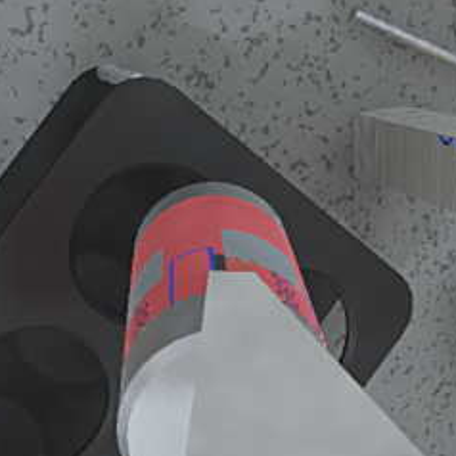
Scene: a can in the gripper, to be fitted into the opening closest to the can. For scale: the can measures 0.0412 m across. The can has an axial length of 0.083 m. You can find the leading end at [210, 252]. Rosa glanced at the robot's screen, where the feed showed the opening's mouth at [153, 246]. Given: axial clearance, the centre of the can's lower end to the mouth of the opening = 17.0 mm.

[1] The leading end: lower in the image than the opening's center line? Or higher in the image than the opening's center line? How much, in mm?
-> 2.2 mm higher
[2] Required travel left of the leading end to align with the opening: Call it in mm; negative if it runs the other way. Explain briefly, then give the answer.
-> Leading end at [210, 252], opening at [153, 246]
Gap along the axis ≈ 17.0 mm
Pushed straight in, it lands at [189, 235]
Its miss has a component of 35.7 px right
Scale that way ≈ 3.32 px/mm
Offset = 35.7 / 3.32 = 10.8 mm
Answer: 10.8
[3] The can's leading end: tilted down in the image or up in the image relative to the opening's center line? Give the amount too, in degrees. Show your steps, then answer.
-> Leading end at [210, 252]
10 mm back along its center line: [212, 267]
If it were straight, that would be at [225, 263]
The difference has a component of 3.6 px down in the image
At about 3.69 px/mm, that's 3.6 / 3.69 = 1.0 mm
Its back end leans asin(1.0 / 10) = 6° that way, so its leading end points up in the image
Answer: 6 degrees up
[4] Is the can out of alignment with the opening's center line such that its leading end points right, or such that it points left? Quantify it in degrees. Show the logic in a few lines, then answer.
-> Leading end at [210, 252]
10 mm back along its center line: [212, 267]
If it were straight, that would be at [225, 263]
The difference has a component of 11.6 px left
At about 3.62 px/mm, that's 11.6 / 3.62 = 3.2 mm
Its back end leans asin(3.2 / 10) = 19° that way, so its leading end points right
Answer: 19 degrees right
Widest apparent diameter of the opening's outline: 159 px
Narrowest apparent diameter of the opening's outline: 144 px
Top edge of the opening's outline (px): [153, 169]
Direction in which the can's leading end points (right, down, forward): [-0.01, -0.32, 0.95]
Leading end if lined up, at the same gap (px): [173, 264]
